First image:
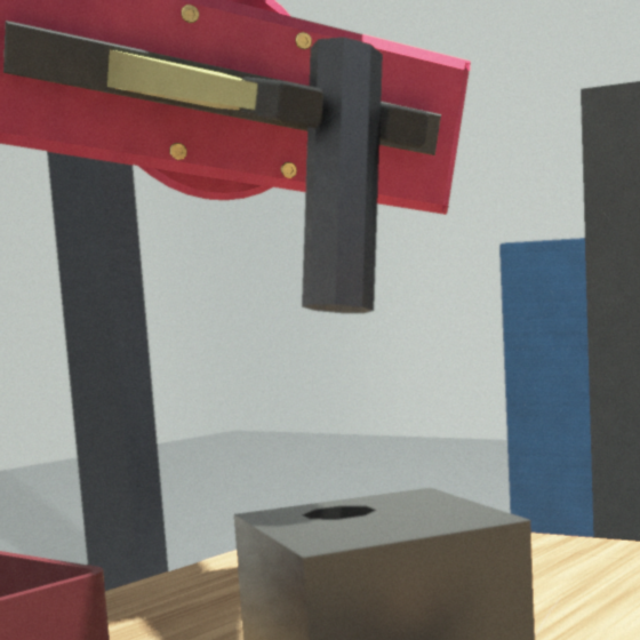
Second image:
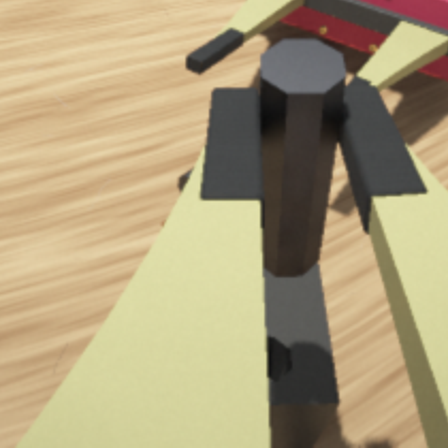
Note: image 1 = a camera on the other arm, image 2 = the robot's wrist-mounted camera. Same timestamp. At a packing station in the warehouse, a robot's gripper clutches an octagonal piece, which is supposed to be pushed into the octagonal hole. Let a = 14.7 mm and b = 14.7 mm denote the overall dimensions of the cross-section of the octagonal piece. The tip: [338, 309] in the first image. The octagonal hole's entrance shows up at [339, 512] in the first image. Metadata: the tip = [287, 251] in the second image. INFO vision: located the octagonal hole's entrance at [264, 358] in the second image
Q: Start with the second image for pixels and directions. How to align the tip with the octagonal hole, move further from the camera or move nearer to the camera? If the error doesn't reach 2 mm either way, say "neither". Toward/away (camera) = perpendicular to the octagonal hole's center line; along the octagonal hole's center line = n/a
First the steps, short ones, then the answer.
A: The second image: tip at [287, 251], octagonal hole at [264, 358]
The first image: tip at [338, 309], octagonal hole at [339, 512]
Let g be the gap along the axis, d the offset away from the second image's camera, and s the offset to the right in the second image
s ≈ -2.4 mm
In the second image it looks 26.5 mm out along the axis: 0.5 g + 0.87 d + 0.01 s = 26.5
In the first image it looks 45.4 mm out along the axis: 0.98 g - 0.19 d = 45.4
Solving: g = 47.0 mm, d = 3.5 mm
So: Nearer

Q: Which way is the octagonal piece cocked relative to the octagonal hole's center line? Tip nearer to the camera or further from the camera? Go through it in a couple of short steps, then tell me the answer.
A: If it were straight, the octagonal piece would be seen about 40° from end-on
It's seen about 34° from end-on
Its upper end leans 40 - 34 = 6° nearer to the camera, so its tip points further from the camera
So: Further
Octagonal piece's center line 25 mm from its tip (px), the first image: [341, 197]
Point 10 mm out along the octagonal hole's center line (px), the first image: [336, 470]
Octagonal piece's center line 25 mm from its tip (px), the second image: [293, 186]
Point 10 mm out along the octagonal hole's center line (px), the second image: [269, 342]
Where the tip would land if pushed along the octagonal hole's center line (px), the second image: [258, 347]
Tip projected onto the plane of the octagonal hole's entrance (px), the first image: [350, 514]

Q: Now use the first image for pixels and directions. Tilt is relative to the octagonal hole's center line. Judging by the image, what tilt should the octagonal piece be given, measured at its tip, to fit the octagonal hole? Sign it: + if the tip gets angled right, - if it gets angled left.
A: 5°

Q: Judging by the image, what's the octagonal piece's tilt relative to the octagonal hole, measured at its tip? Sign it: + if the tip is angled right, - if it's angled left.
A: -5°
